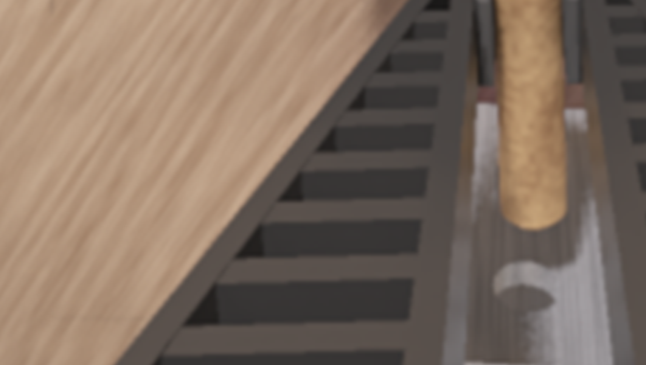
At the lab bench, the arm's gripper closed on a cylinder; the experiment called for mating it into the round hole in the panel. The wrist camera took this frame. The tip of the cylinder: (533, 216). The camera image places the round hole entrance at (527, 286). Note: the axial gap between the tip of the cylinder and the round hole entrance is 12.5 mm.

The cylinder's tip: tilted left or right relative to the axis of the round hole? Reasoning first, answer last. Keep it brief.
Tip at (533, 216)
30 mm back along its center line: (528, 15)
If it were straight, that would be at (550, 19)
The difference has a component of 22.5 px left
At about 7.58 px/mm, that's 22.5 / 7.58 = 3.0 mm
Its rear end leans asin(3.0 / 30) = 6° that way, so its tip points right
Answer: right

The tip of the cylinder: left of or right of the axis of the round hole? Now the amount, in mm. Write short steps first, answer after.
Tip at (533, 216), round hole at (527, 286)
Gap along the axis ≈ 12.5 mm
Pushed straight in, it lands at (527, 292)
Its miss has a component of 0.9 px right
Scale that way ≈ 7.09 px/mm
Offset = 0.9 / 7.09 = 0.1 mm
Answer: 0.1 mm right

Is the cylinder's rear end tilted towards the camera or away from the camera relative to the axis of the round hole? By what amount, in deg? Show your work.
Tip at (533, 216)
30 mm back along its center line: (528, 15)
If it were straight, that would be at (550, 19)
The difference has a component of 3.0 px away from the camera
At about 3.76 px/mm, that's 3.0 / 3.76 = 0.8 mm
Its rear end leans asin(0.8 / 30) = 2° that way, so its tip points towards the camera
Answer: 2 degrees away

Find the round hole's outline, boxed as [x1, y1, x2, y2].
[493, 262, 560, 311]

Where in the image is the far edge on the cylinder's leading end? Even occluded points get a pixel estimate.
(535, 202)

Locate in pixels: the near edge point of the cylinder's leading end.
(532, 229)

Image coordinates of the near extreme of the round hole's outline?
(525, 311)

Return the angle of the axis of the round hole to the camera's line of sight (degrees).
49

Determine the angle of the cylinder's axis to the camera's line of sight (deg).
54

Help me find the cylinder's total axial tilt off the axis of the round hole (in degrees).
6
